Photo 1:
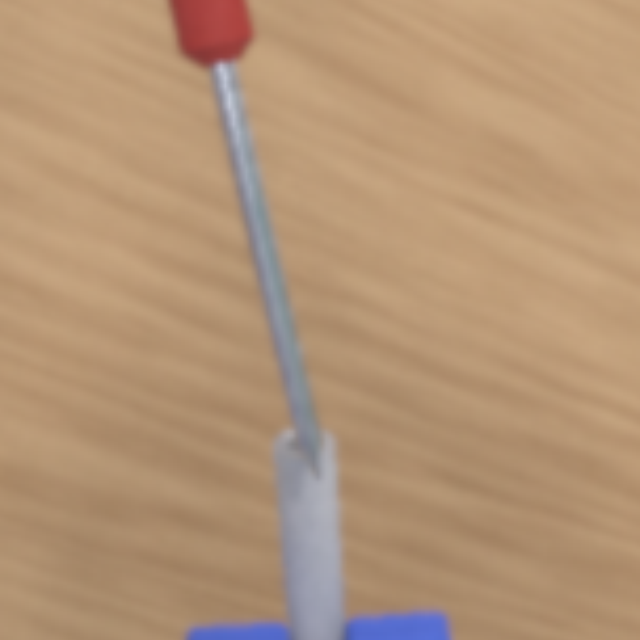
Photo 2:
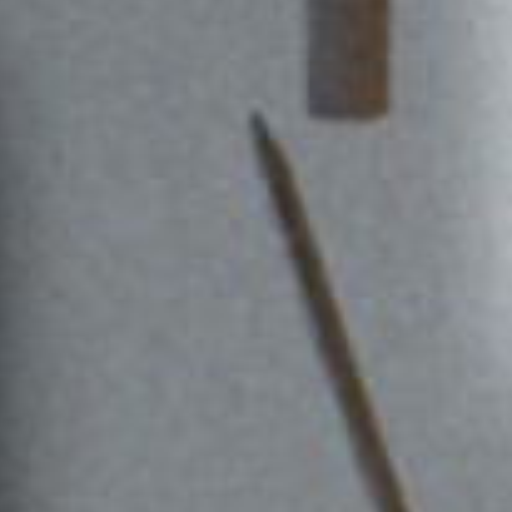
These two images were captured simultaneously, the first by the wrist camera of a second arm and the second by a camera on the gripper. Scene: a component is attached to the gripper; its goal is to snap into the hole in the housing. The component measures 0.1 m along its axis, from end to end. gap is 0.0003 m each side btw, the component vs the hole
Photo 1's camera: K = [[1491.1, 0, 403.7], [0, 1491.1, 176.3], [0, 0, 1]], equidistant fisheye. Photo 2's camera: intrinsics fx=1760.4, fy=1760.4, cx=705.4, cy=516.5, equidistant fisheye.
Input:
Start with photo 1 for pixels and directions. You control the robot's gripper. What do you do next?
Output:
Swing the component's back end 10° to the right and 18° nearer to the camera, pivoting on its tip. Shift the component 1 mm to the left and 7 mm further from the camera. Then push it straight in.
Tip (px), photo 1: (319, 479)
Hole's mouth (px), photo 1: (303, 443)
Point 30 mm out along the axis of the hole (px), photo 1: (285, 140)
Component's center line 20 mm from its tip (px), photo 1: (267, 262)
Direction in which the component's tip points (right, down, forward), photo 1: [0.22, 0.97, 0.09]
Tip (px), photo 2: (253, 111)
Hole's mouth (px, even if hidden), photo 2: (348, 112)
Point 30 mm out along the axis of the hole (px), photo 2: (359, 504)
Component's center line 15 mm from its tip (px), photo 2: (321, 314)
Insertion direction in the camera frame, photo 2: [0.05, -0.88, -0.47]
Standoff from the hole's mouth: 0 mm
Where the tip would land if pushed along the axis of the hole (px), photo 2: (253, 108)
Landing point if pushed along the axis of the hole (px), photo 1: (319, 481)
